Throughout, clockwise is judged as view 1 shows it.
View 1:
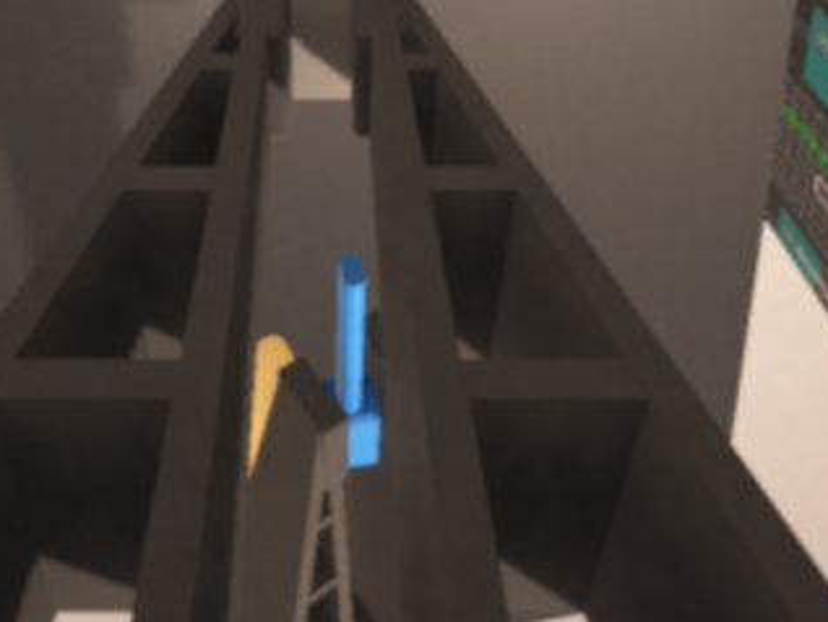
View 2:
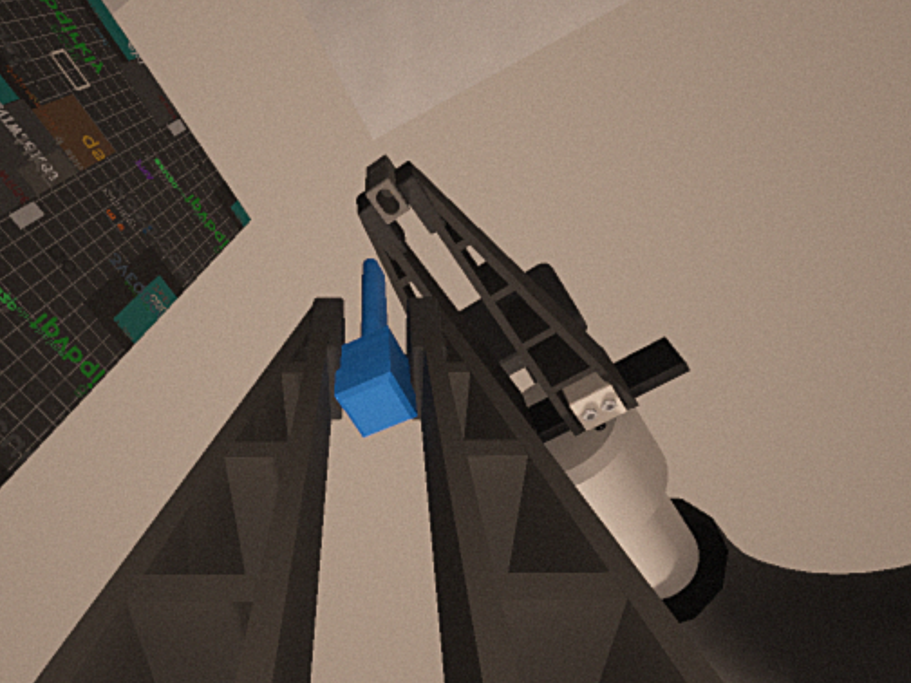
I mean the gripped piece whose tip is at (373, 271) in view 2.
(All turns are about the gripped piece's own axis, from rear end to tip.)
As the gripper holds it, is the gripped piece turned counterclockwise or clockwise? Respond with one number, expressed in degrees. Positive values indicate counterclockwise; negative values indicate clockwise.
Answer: -27

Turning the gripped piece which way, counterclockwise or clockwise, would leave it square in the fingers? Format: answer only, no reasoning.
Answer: counterclockwise
